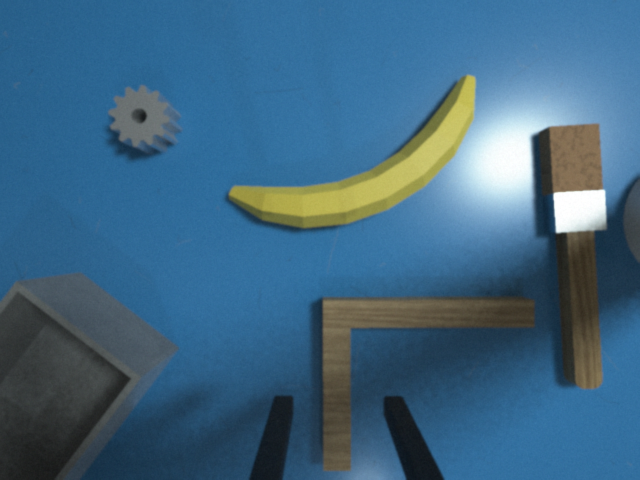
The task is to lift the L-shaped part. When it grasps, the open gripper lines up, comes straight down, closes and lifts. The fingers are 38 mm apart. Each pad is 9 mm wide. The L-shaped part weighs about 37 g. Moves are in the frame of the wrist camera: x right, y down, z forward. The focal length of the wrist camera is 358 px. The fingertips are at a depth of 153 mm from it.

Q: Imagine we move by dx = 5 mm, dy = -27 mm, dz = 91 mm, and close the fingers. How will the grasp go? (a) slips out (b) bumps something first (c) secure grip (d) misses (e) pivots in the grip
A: b

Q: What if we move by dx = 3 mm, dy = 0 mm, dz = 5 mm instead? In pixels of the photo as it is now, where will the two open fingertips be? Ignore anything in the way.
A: (301, 399) and (387, 400)

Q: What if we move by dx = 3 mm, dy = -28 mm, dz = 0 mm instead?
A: (301, 339) and (390, 339)

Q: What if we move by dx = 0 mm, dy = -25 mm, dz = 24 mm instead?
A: (297, 330) and (374, 331)

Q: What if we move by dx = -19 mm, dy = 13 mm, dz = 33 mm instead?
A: (261, 400) and (335, 400)
